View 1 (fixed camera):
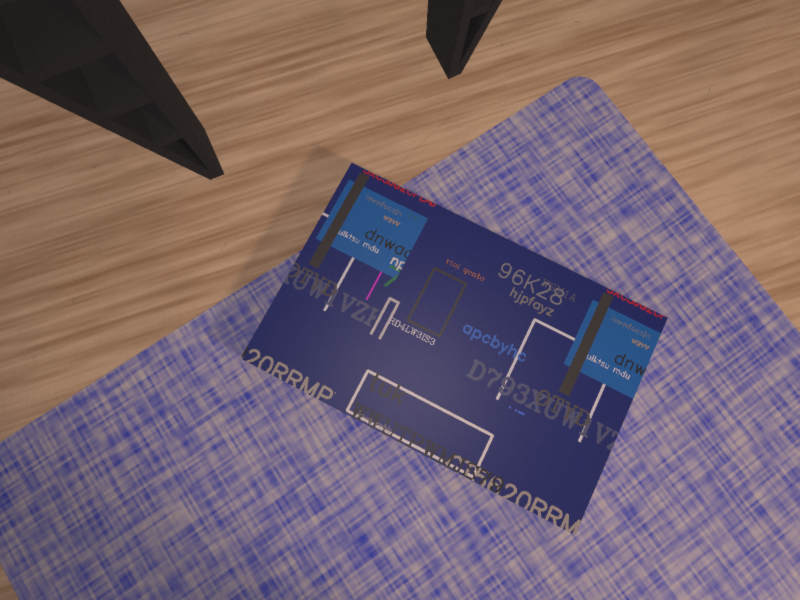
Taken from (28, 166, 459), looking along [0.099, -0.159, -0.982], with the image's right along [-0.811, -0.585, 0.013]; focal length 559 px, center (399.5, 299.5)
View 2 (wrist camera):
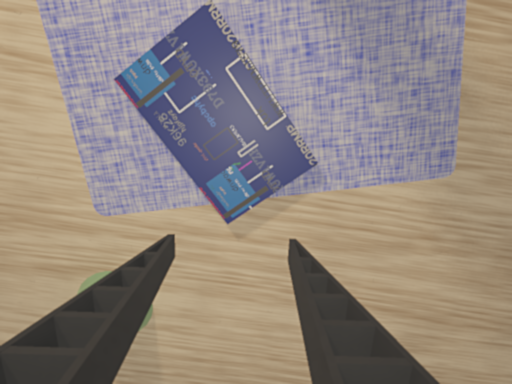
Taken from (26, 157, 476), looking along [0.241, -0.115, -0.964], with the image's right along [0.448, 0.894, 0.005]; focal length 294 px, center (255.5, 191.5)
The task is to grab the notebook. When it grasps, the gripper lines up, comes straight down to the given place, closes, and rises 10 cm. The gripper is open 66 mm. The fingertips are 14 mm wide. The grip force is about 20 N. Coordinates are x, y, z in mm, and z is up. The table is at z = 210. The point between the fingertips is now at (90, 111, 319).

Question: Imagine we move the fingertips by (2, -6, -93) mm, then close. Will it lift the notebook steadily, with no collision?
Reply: No.
